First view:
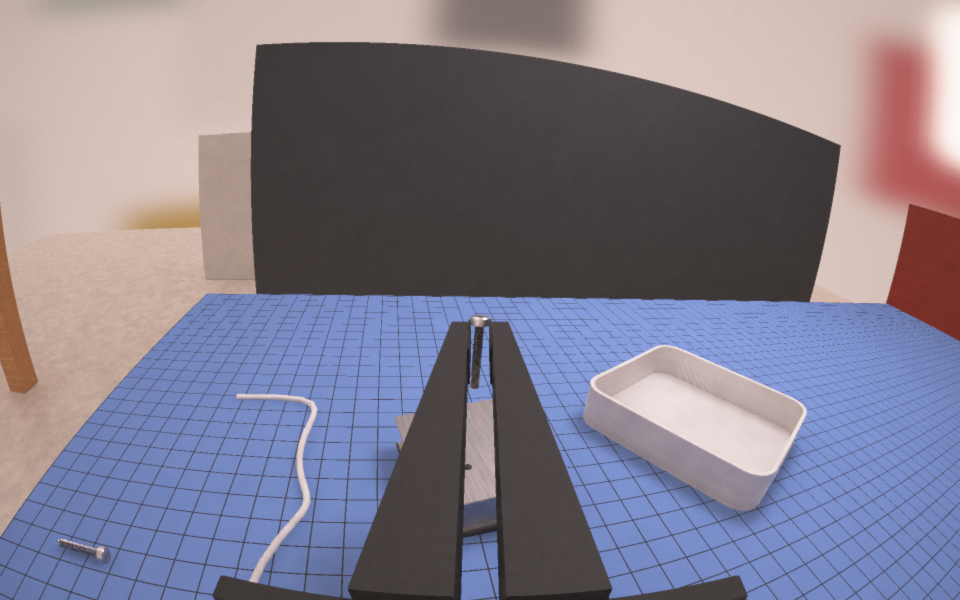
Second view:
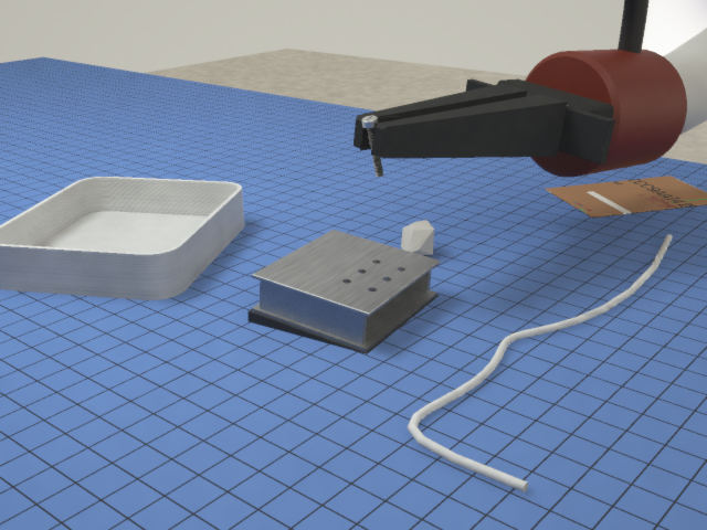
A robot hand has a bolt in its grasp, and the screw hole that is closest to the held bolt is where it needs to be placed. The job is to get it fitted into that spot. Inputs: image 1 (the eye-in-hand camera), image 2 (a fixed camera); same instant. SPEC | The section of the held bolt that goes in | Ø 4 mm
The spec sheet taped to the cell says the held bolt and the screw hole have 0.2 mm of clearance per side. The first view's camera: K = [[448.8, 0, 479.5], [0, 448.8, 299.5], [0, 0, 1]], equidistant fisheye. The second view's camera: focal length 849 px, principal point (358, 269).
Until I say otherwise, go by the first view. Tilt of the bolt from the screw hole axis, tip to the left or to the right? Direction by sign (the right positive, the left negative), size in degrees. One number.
-5.2

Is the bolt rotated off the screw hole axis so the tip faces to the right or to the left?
Left

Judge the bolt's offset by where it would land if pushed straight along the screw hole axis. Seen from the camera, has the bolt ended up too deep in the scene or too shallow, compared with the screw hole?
Too shallow

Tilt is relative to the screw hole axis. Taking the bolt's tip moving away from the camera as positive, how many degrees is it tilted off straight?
-13.8°

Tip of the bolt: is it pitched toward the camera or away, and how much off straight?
Toward, 13.8°
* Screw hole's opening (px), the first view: (467, 467)
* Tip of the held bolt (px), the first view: (474, 388)
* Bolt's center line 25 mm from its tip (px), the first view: (479, 327)
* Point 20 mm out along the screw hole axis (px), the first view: (466, 433)
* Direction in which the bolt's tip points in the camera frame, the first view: [-0.08, 0.99, 0.13]
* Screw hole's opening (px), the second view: (376, 261)
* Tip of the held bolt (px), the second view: (379, 175)
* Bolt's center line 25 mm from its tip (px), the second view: (371, 127)
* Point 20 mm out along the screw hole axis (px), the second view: (379, 225)
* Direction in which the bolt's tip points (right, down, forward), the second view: [0.18, 0.85, 0.49]
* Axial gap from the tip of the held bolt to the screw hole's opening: 44 mm
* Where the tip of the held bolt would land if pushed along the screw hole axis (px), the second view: (373, 258)
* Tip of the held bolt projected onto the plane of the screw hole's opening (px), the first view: (474, 468)

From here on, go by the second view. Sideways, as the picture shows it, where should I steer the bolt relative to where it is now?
Further right

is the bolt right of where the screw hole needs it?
no

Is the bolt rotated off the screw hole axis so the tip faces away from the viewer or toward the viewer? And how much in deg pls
Away, 5.8°

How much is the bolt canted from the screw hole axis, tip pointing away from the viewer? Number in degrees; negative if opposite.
5.8
